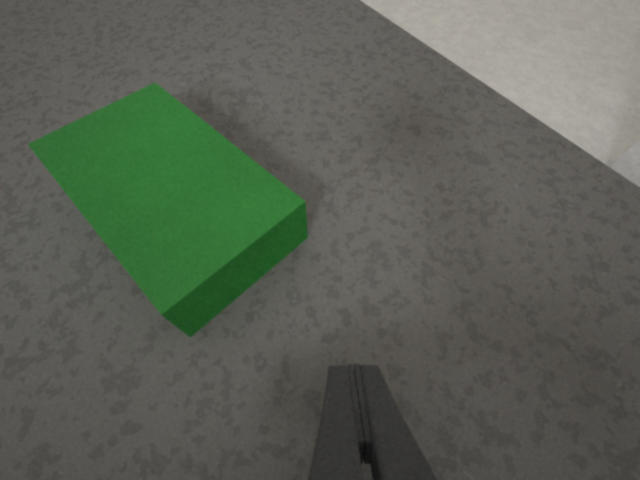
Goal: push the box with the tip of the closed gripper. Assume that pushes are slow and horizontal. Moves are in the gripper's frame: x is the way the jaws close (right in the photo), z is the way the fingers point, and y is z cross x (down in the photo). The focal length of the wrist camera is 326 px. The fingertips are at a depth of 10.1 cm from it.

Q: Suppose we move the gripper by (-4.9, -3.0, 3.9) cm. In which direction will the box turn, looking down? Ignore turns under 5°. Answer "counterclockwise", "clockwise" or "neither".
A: neither
